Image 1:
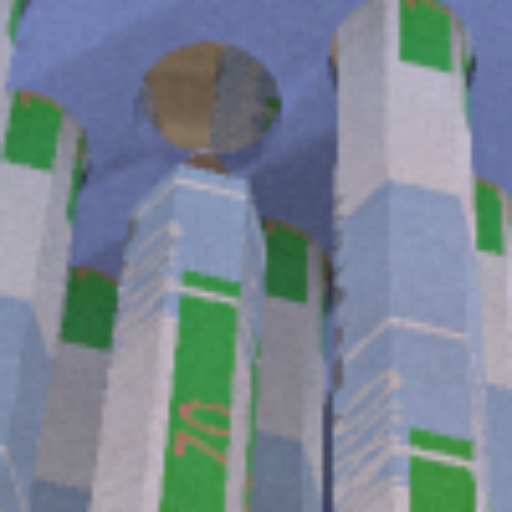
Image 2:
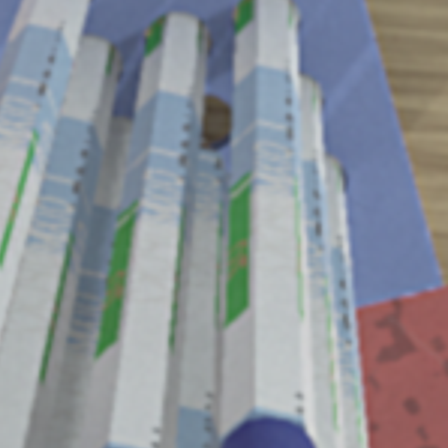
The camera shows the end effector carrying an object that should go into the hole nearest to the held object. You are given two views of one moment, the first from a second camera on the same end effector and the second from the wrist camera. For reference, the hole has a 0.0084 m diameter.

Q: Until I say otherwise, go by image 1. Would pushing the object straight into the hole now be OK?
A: Yes. It's lined up and straight, so guide it straight in.
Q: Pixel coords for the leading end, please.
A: (205, 153)
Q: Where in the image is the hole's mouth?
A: (209, 109)
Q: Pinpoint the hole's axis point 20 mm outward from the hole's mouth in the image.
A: (195, 262)
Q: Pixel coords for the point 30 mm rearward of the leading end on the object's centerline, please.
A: (181, 407)
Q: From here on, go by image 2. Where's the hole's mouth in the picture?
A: (203, 123)
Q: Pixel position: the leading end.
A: (201, 141)
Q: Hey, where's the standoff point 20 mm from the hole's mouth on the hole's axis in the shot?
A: (197, 193)
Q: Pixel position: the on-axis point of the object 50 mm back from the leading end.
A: (187, 352)
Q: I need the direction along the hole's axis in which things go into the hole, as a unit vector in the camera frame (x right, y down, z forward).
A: [-0.01, -0.32, 0.95]
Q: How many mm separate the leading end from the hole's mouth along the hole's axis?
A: 5.8 mm
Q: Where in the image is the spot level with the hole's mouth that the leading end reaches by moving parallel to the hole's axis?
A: (203, 122)
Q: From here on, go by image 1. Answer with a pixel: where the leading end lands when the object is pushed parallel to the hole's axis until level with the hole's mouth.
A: (208, 111)
